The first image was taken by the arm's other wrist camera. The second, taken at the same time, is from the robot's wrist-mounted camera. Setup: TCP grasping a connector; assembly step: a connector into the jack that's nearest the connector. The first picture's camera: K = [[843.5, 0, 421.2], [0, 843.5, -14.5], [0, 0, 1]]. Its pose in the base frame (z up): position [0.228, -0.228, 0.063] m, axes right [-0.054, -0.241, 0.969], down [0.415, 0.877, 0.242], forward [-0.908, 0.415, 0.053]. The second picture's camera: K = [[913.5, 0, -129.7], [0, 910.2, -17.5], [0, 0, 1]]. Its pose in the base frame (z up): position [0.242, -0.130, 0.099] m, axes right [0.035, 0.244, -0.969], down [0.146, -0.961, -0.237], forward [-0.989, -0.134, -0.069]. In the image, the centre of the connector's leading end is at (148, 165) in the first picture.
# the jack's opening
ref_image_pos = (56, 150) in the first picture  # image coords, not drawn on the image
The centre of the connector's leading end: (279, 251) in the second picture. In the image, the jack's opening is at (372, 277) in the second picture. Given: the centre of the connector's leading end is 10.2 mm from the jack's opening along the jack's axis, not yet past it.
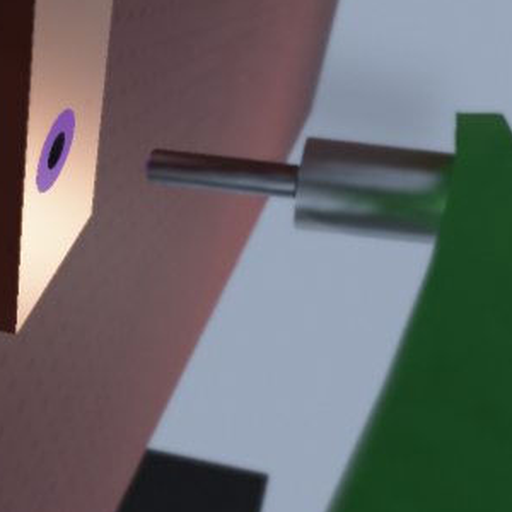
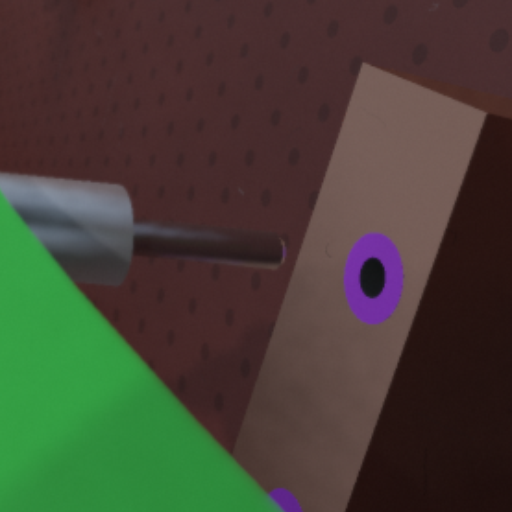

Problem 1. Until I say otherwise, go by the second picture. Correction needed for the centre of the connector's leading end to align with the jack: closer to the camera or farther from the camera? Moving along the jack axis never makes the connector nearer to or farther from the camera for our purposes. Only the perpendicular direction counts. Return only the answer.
closer

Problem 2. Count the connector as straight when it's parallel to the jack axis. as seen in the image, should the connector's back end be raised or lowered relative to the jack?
it should be raised.

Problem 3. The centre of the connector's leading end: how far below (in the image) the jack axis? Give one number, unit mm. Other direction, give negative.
-1

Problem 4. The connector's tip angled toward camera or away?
toward

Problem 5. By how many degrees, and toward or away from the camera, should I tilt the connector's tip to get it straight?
3 degrees, away from the camera.

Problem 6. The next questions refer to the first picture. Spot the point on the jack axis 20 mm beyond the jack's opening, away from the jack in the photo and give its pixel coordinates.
(227, 190)

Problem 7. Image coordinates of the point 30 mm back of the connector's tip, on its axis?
(404, 193)

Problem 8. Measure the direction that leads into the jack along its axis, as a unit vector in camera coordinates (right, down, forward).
[-0.97, -0.24, -0.05]

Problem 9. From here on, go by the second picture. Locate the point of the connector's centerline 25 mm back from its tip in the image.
(53, 228)

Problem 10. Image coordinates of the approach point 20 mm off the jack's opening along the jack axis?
(198, 237)

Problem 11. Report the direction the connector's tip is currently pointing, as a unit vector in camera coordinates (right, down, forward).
[0.99, 0.11, 0.03]

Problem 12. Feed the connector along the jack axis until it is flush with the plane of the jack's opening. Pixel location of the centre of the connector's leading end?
(366, 271)

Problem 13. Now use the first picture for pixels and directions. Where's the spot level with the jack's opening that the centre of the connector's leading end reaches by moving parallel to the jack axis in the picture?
(60, 144)

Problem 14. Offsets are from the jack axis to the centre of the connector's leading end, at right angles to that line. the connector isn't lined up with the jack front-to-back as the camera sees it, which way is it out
back, away from the camera

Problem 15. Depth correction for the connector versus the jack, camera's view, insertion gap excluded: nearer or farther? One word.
nearer
